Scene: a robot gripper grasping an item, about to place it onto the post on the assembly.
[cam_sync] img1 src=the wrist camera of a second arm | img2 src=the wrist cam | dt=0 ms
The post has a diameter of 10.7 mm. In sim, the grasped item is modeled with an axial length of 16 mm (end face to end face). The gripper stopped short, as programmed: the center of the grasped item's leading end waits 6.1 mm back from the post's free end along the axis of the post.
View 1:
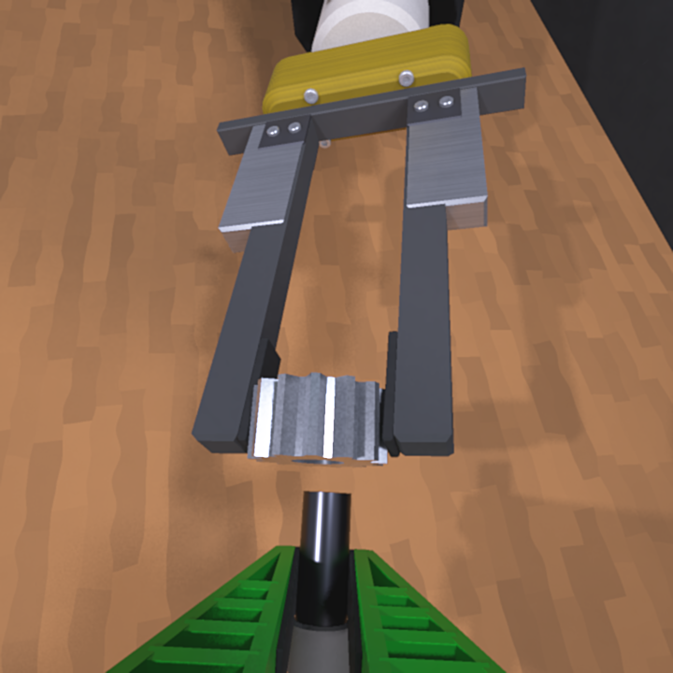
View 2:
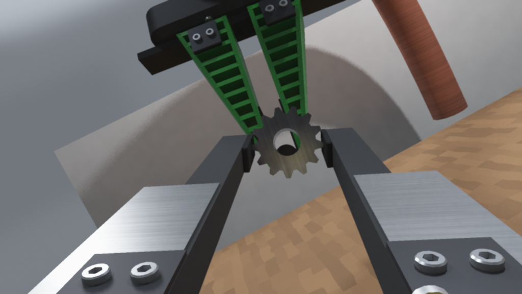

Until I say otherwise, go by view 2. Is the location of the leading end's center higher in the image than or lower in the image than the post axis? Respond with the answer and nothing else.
higher

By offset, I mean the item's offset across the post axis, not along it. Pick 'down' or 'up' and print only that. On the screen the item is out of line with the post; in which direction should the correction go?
down

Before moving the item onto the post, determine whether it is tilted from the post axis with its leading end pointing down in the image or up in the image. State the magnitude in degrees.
up, 2°

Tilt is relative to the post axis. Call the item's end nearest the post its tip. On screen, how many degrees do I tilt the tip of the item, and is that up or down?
2°, down
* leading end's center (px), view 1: [317, 461]
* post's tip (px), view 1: [327, 492]
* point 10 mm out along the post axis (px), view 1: [329, 445]
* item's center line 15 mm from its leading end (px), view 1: [321, 393]
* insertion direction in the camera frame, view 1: [-0.05, 0.96, -0.29]
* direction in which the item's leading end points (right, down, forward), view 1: [-0.04, 0.94, -0.33]
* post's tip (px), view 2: [286, 155]
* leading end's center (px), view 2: [287, 143]
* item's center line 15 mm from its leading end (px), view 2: [286, 142]
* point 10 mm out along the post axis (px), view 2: [285, 154]
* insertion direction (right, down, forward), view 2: [0.11, 0.07, 0.99]
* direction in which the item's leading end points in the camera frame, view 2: [0.09, 0.03, 1.00]
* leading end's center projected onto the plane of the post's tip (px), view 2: [288, 144]
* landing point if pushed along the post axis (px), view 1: [315, 491]

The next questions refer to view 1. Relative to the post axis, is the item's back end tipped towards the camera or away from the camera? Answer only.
away
